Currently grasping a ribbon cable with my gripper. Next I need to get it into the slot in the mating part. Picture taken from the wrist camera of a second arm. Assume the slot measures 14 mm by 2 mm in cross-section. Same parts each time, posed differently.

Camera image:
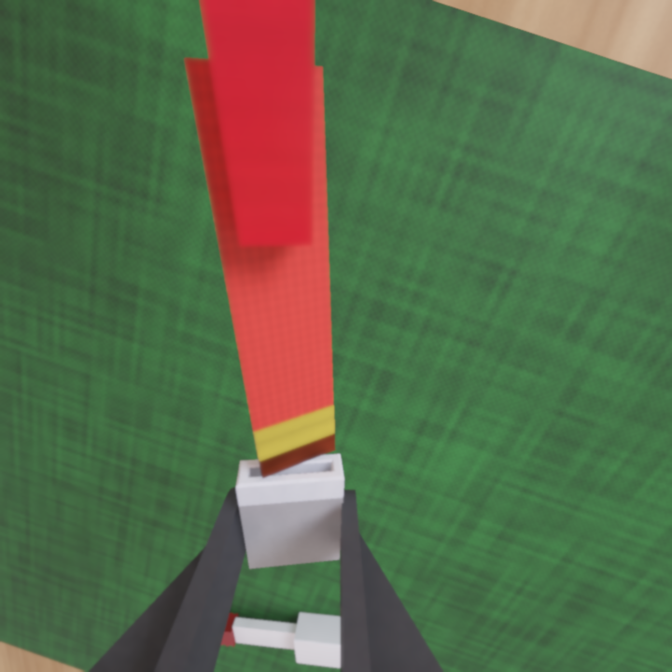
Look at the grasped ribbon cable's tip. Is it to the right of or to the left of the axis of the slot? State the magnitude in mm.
right, 1.5 mm

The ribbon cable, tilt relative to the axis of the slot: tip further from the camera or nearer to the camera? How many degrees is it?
0°

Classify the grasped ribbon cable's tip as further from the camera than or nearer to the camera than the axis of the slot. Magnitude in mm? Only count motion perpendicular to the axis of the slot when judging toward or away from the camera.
further, 0.4 mm

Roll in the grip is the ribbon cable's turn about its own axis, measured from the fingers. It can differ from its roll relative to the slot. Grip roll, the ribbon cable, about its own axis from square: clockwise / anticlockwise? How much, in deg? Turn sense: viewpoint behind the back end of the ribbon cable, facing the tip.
anticlockwise, 20°

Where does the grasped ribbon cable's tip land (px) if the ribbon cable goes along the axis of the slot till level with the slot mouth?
[299, 465]

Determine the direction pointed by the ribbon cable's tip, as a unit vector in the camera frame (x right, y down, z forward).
[0.02, 0.87, 0.48]

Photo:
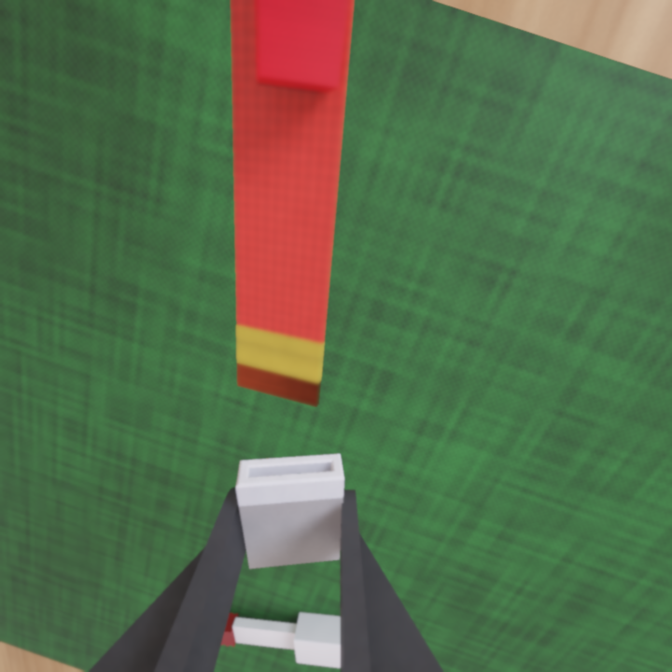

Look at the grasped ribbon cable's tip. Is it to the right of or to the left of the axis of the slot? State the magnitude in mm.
left, 1.5 mm

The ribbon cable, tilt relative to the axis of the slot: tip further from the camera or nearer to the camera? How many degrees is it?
nearer, 5°

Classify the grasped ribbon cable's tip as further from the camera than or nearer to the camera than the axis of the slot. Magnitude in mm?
further, 1.2 mm

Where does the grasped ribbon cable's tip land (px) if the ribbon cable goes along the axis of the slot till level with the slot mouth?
[281, 463]

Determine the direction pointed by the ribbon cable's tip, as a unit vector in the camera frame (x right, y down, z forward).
[-0.09, 0.92, 0.39]

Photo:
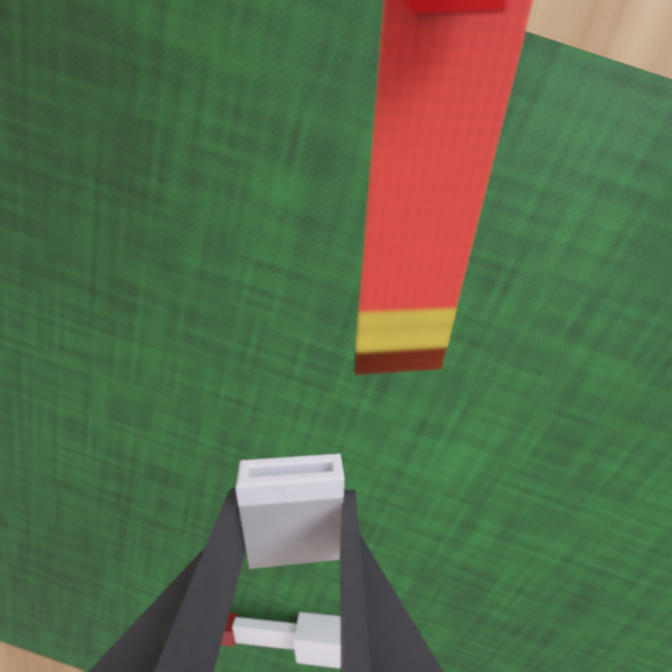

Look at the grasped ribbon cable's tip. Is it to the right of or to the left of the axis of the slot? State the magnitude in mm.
right, 16.0 mm

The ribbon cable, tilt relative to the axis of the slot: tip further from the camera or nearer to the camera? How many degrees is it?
further, 4°

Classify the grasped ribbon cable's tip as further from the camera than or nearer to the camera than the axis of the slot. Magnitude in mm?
further, 2.1 mm

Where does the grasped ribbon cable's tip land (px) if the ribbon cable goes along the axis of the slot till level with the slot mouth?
[384, 463]

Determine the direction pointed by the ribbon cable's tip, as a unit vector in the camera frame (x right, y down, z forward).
[-0.04, 0.84, 0.54]

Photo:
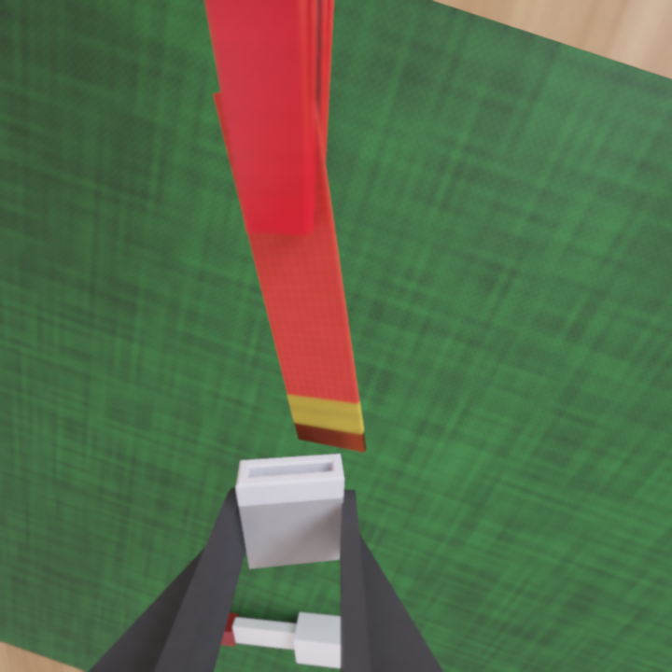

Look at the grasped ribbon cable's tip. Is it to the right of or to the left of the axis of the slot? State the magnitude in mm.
right, 7.0 mm

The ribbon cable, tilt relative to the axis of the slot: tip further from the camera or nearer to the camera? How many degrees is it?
nearer, 4°

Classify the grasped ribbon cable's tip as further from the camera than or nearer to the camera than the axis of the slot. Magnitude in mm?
further, 3.9 mm

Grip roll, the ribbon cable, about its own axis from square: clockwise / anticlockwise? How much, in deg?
clockwise, 17°

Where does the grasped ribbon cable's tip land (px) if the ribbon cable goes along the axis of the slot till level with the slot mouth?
[330, 449]

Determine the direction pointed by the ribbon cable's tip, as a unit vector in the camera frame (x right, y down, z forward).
[0.15, 0.89, 0.42]

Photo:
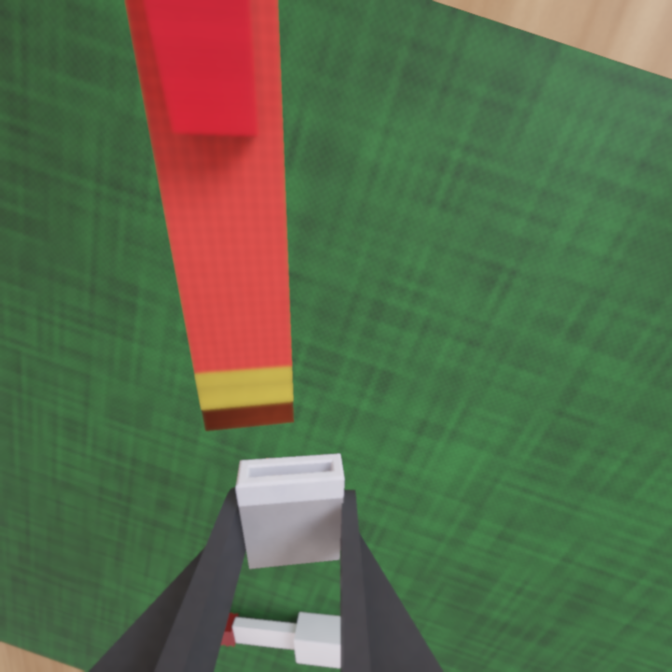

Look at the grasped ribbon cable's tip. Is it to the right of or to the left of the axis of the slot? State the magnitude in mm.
left, 5.7 mm

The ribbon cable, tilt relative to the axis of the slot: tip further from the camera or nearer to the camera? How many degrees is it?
nearer, 2°

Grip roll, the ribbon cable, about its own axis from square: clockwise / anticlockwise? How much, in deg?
0°

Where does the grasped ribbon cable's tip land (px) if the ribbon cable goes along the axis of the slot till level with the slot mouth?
[256, 471]

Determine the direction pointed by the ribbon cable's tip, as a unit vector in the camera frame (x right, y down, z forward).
[-0.02, 0.89, 0.45]

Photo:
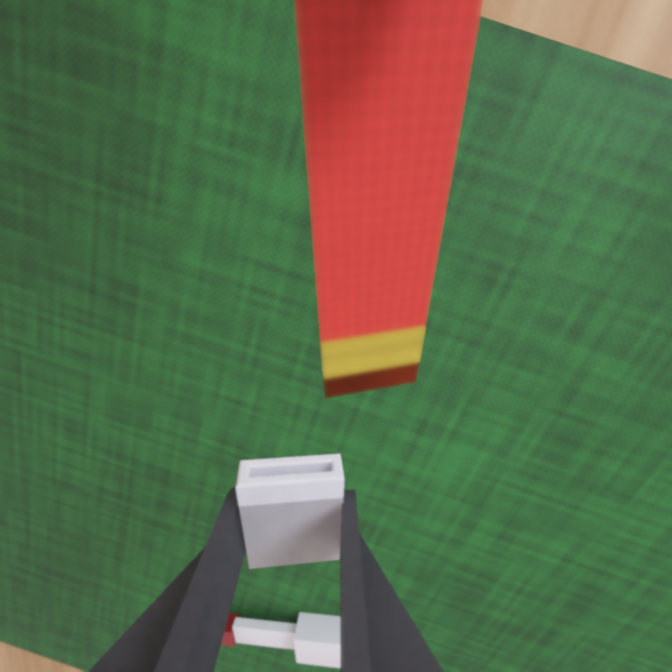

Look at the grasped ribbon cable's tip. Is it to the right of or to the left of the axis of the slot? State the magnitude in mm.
right, 11.9 mm

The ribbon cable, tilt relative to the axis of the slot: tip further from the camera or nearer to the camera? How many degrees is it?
further, 11°

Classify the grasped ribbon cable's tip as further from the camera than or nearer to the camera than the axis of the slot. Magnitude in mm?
nearer, 1.5 mm

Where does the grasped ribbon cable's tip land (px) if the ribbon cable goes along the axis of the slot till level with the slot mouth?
[362, 476]

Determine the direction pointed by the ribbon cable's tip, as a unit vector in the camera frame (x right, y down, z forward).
[0.03, 0.76, 0.65]

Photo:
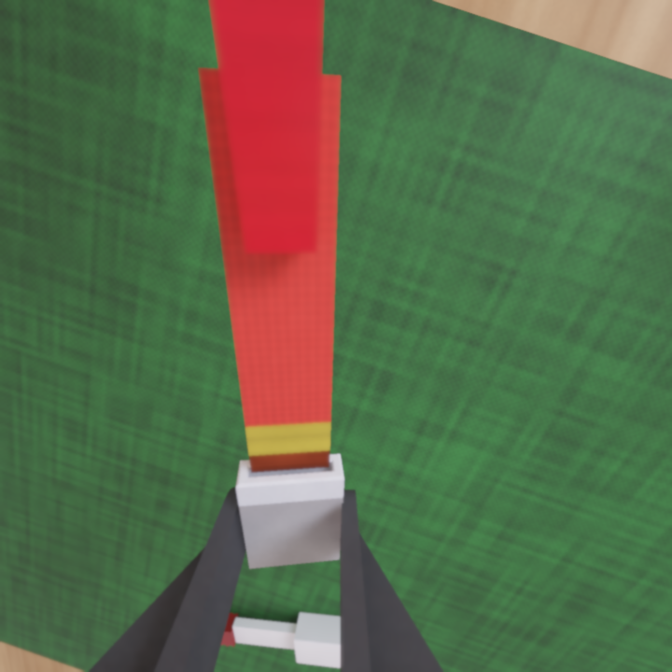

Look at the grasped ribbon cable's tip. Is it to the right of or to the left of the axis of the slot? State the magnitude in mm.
0.0 mm

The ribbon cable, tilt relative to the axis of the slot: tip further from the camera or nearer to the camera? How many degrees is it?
0°

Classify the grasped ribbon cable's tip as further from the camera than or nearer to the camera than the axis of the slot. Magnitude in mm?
0.0 mm

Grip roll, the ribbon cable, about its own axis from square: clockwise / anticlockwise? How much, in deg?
0°

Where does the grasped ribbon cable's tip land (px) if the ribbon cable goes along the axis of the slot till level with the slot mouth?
[290, 468]

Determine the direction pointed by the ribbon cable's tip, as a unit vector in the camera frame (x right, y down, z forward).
[-0.03, 0.87, 0.49]

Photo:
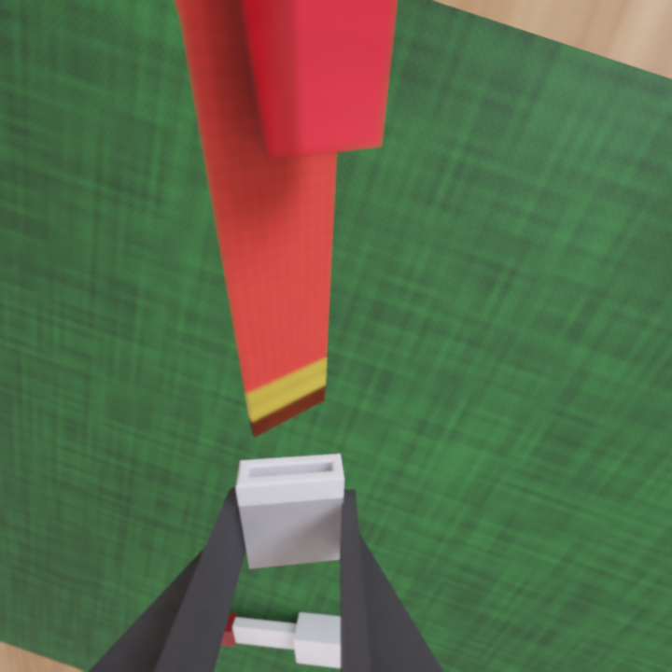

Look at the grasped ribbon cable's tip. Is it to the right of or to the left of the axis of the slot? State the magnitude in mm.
right, 0.3 mm

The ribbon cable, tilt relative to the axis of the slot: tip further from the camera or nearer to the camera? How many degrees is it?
further, 11°

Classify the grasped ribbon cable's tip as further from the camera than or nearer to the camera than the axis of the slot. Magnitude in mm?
further, 2.5 mm

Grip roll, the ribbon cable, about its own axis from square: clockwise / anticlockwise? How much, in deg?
anticlockwise, 1°

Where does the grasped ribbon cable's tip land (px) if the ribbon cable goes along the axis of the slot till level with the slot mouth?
[291, 456]

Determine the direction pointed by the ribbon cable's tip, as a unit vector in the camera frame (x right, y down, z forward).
[-0.05, 0.76, 0.64]
